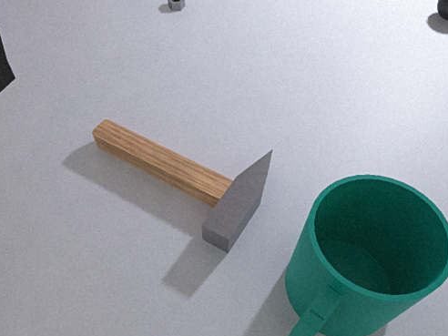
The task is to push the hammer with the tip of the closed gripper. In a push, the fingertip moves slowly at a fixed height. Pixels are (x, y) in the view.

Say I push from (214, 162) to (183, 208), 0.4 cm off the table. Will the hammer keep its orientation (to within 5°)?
No.
